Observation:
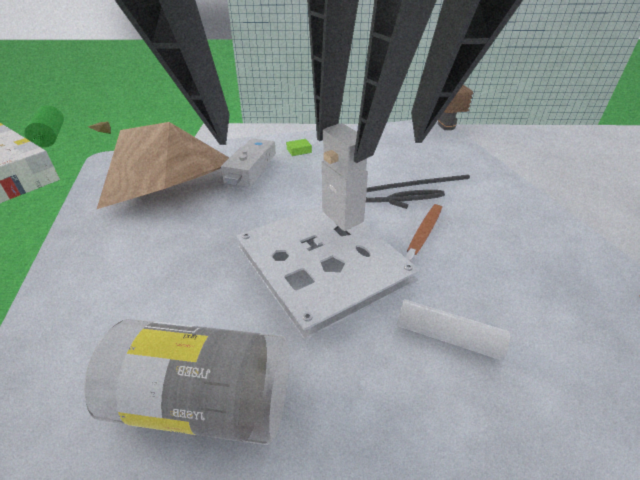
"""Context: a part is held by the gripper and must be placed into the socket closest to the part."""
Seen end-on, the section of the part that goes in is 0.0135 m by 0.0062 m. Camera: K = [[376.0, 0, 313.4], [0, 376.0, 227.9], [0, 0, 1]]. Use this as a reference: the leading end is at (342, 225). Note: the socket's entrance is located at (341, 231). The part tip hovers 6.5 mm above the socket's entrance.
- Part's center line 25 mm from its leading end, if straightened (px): (343, 197)

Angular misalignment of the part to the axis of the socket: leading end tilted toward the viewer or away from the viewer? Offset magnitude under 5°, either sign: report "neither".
neither

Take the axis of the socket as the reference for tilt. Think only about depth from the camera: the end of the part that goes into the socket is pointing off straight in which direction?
Away from the camera
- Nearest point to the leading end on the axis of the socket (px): (341, 224)
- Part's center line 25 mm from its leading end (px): (343, 198)
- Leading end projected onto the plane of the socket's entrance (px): (342, 232)
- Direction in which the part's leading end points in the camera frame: [0.03, 0.75, 0.66]

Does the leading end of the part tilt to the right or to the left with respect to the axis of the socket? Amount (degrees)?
1° right

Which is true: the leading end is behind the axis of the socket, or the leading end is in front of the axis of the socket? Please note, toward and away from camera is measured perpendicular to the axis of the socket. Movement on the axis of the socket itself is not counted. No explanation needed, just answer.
In front
